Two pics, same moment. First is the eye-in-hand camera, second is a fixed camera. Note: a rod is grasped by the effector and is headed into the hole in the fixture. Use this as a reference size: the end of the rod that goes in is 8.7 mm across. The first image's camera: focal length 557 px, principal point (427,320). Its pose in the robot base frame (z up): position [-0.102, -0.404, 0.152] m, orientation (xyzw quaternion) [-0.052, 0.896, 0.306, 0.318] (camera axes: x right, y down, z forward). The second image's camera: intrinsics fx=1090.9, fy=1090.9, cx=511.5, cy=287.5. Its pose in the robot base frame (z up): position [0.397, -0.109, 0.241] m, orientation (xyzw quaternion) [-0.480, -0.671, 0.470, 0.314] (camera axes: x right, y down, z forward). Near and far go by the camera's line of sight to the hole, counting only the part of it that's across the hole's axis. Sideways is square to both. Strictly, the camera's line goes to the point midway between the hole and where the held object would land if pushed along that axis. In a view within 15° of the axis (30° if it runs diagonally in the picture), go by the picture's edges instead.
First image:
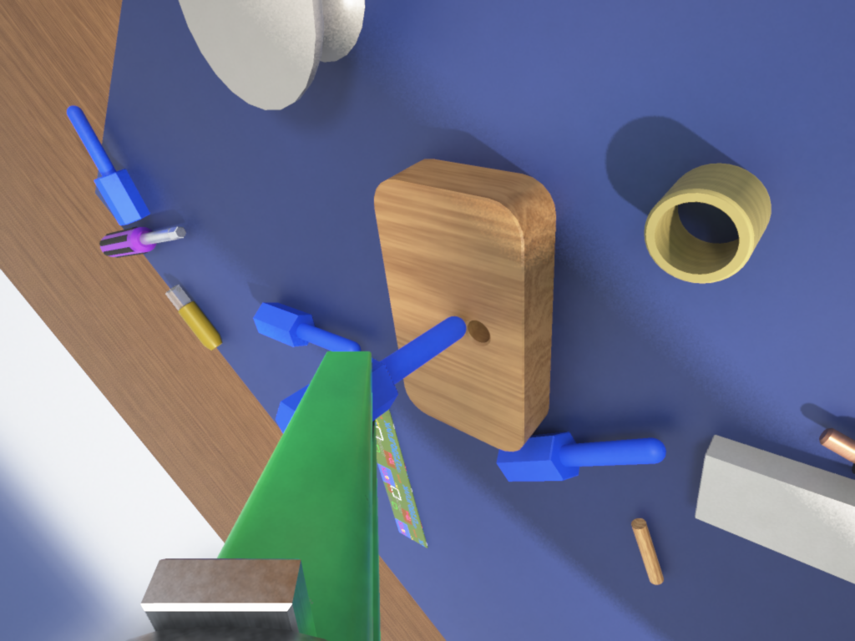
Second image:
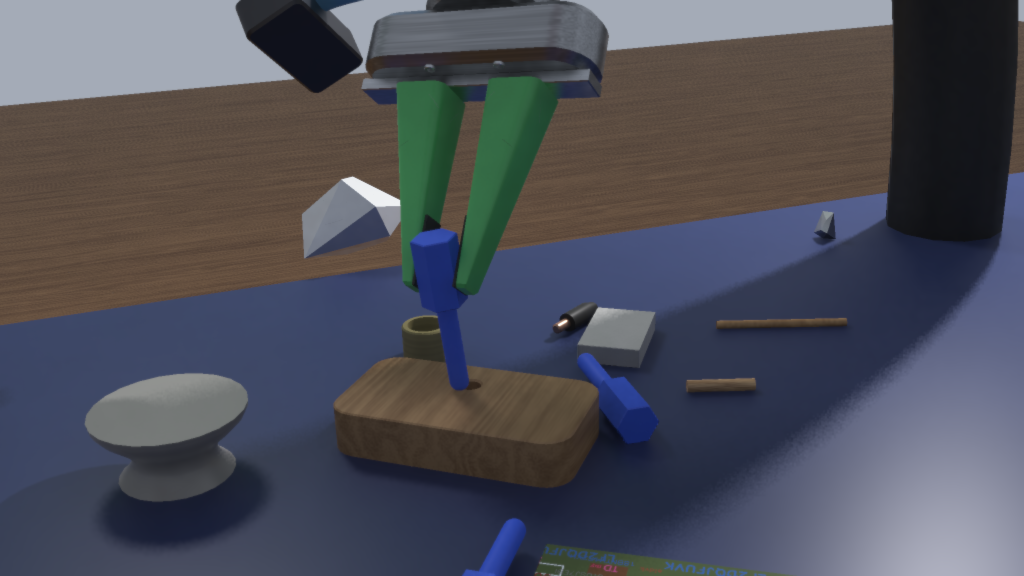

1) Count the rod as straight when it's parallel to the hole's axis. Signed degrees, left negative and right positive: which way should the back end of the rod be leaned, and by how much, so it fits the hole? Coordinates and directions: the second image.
+6.4°
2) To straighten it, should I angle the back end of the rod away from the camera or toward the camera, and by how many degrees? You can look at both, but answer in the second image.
Away from the camera, 1.8 degrees
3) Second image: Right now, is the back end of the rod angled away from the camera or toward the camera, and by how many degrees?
Toward the camera, 1.8 degrees
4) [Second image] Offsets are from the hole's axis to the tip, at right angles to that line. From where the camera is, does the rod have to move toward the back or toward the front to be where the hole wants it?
back
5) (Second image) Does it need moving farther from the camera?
Yes.
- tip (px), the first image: (461,323)
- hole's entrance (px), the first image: (477,332)
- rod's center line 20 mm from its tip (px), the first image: (424,348)
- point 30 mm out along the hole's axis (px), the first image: (426,382)
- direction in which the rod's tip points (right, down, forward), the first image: [0.67, -0.42, 0.62]
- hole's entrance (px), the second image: (470,384)
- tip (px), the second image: (460,389)
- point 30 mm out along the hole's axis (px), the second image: (467,323)
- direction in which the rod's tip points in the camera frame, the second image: [0.14, 0.91, 0.39]
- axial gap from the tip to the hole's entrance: 0.3 mm
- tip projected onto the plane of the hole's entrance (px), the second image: (460,389)
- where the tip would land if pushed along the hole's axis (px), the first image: (461,322)
